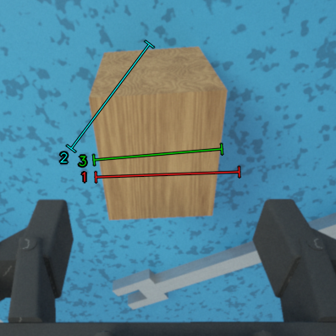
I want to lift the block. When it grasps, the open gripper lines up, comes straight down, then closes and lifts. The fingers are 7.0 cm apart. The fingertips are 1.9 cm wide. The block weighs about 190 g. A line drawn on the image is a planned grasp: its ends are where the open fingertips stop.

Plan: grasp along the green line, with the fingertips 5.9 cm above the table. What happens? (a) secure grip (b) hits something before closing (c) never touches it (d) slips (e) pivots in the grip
a
